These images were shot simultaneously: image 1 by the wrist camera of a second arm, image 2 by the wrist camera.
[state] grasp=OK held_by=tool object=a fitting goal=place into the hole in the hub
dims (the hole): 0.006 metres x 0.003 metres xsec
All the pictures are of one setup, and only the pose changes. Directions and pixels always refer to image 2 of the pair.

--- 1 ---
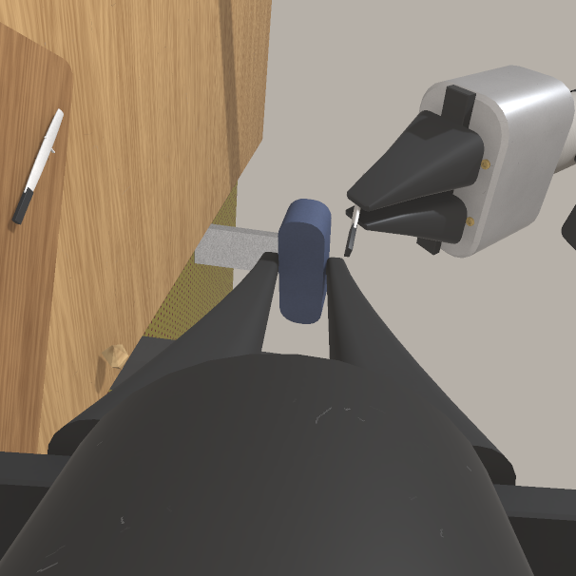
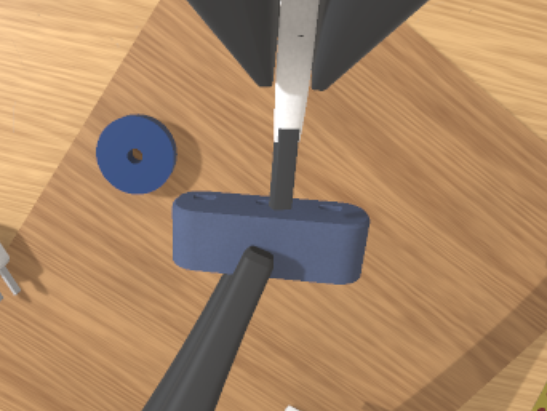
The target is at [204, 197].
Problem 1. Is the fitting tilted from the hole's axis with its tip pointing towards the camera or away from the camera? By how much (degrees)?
0 degrees

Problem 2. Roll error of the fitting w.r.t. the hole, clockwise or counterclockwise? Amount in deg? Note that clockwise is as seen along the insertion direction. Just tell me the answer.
counterclockwise, 16 degrees
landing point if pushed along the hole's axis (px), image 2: [278, 231]
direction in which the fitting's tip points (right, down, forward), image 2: [-0.04, 0.90, 0.43]

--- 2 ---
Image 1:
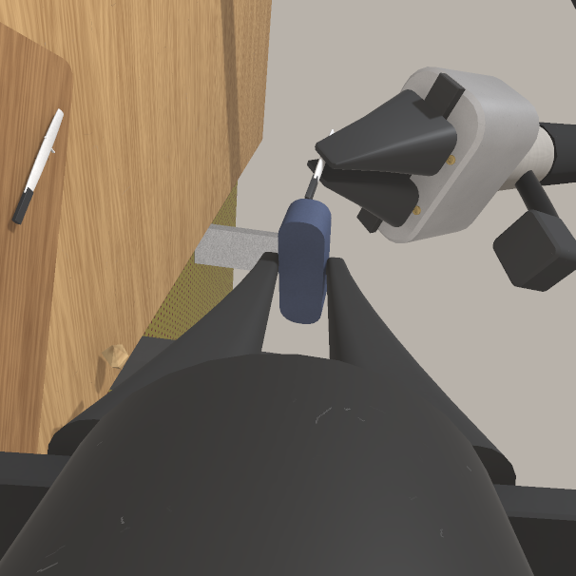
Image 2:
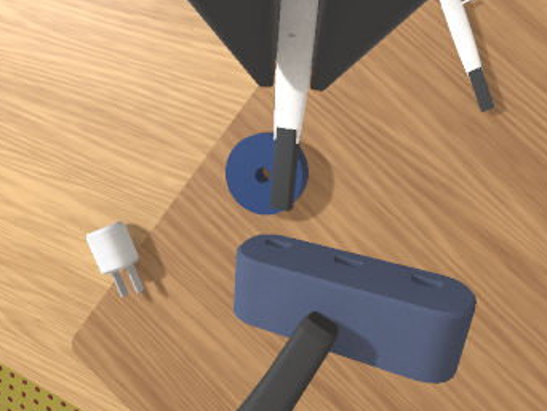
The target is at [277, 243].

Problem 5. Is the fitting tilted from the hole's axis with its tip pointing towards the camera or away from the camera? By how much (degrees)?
0 degrees

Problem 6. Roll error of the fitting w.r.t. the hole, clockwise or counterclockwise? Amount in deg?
0 degrees
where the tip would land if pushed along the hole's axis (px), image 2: [277, 243]
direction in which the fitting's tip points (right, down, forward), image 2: [-0.04, 0.90, 0.43]

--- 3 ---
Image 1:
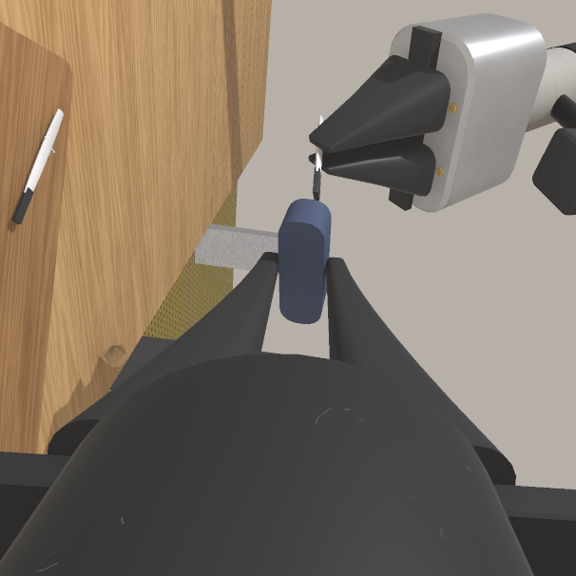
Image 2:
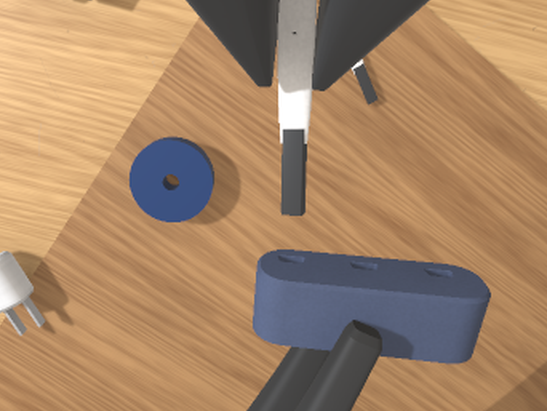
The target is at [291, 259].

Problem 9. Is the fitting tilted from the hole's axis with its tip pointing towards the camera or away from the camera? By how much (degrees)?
towards, 8 degrees

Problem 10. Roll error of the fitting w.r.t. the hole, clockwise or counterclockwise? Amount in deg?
clockwise, 10 degrees
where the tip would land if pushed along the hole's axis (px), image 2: [287, 264]
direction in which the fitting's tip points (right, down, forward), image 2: [0.01, 0.96, 0.29]

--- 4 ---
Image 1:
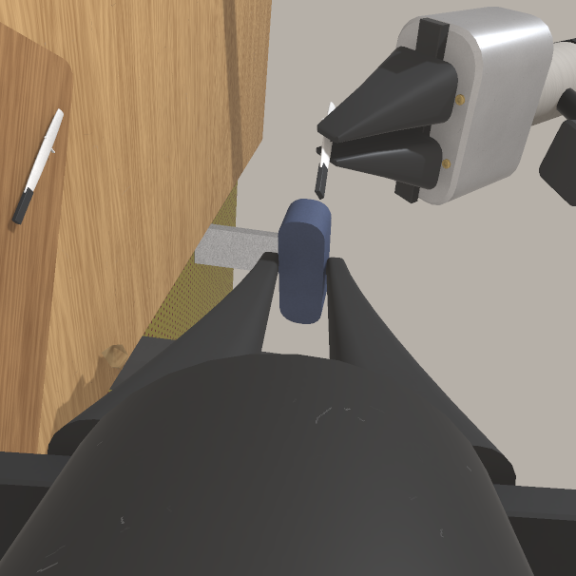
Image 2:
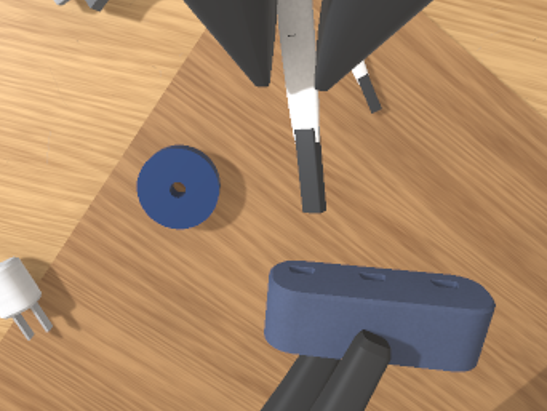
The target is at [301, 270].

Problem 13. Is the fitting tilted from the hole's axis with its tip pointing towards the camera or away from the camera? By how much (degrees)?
towards, 4 degrees

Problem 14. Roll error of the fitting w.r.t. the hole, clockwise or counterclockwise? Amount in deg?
clockwise, 26 degrees
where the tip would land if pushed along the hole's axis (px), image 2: [305, 277]
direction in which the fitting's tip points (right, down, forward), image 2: [0.15, 0.93, 0.33]
